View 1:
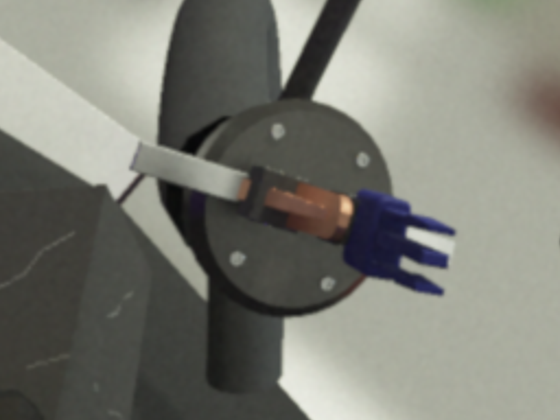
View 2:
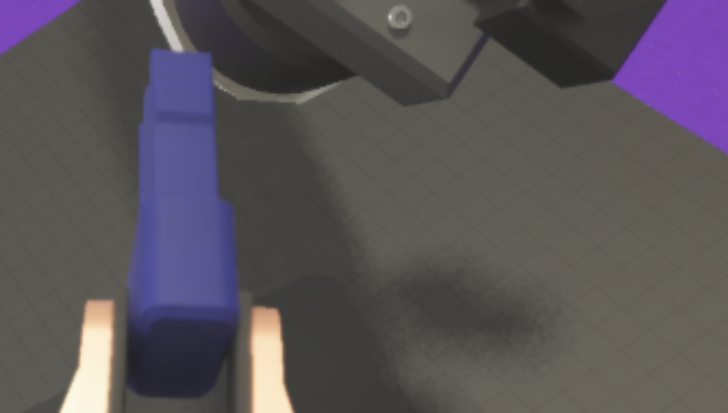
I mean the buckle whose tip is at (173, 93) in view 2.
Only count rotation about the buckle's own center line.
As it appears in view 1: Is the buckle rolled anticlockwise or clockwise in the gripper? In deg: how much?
5.3 degrees anticlockwise
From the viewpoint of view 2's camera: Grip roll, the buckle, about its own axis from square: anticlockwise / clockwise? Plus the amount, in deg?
5.3 degrees clockwise
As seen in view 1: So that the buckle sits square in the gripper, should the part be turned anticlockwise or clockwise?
Clockwise
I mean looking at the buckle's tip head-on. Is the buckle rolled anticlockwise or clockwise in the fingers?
Anticlockwise
